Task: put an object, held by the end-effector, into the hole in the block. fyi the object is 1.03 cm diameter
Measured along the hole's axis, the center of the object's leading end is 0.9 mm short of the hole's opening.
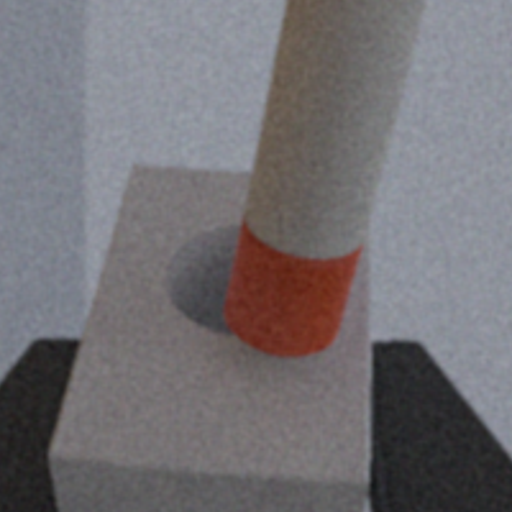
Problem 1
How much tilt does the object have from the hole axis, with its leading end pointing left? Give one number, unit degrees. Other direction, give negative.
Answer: 9

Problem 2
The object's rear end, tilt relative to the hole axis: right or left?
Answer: right

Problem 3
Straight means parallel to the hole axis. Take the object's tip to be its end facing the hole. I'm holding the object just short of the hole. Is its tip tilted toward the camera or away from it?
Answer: Toward the camera.

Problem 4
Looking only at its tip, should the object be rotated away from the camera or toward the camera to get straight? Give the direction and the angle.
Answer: Away from the camera, 6°

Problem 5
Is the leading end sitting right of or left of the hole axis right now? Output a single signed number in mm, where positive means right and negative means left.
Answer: 3.0

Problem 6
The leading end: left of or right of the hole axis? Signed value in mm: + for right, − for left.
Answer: 3.0

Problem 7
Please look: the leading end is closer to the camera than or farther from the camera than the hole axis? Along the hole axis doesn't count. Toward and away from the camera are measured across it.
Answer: closer

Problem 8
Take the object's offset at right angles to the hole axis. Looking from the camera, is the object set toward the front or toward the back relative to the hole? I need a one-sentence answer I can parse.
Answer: It is set toward the front.
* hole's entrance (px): (248, 277)
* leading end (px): (279, 326)
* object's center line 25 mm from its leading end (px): (337, 80)
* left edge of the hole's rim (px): (166, 274)
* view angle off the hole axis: 46°
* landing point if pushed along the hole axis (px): (279, 333)
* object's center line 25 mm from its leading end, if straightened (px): (289, 93)
